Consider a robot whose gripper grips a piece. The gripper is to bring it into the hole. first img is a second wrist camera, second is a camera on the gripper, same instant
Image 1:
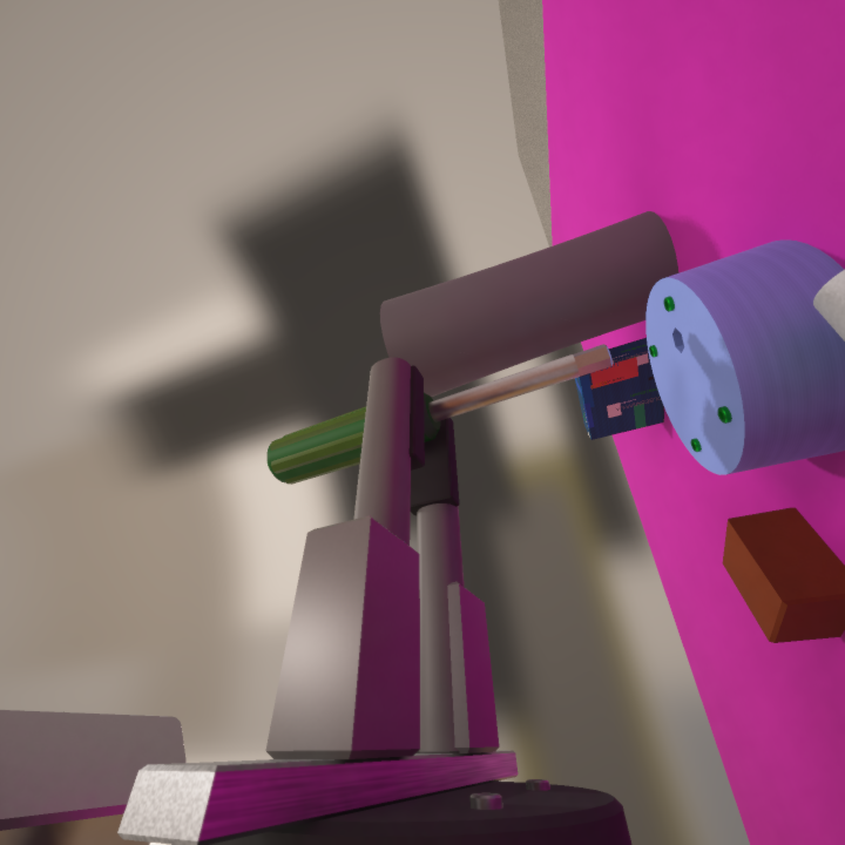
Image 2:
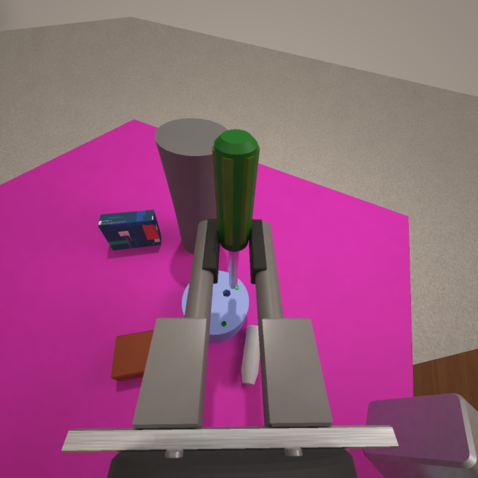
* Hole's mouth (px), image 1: [678, 340]
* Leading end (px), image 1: [609, 354]
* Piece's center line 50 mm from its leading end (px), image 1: [459, 403]
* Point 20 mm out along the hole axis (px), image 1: [609, 360]
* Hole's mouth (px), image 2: [226, 293]
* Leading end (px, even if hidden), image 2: [233, 285]
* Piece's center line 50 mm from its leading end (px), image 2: [233, 252]
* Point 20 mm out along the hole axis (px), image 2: [227, 283]
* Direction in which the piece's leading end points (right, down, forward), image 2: [-0.03, 0.64, 0.77]
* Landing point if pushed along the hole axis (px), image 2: [231, 295]
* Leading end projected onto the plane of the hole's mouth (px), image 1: [682, 332]
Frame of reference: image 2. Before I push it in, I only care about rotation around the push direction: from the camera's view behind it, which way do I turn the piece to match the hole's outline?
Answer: Clockwise
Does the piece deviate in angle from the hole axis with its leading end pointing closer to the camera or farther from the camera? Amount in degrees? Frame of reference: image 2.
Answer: Closer, 1°
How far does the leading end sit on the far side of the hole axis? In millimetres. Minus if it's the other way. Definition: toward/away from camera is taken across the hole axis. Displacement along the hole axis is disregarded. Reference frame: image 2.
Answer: -1.5
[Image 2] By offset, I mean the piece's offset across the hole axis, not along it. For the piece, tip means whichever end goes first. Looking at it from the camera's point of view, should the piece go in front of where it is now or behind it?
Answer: behind
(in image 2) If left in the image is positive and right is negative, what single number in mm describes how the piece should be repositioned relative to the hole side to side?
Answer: +5.1 mm
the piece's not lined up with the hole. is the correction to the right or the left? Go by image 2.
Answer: to the left
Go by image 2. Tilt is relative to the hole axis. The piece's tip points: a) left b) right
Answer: b
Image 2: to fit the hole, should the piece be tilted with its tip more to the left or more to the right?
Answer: left
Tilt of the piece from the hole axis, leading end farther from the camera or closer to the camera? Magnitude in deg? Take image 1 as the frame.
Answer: Closer, 3°
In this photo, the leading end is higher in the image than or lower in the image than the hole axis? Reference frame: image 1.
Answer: Higher
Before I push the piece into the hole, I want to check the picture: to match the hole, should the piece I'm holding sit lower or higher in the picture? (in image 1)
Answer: lower
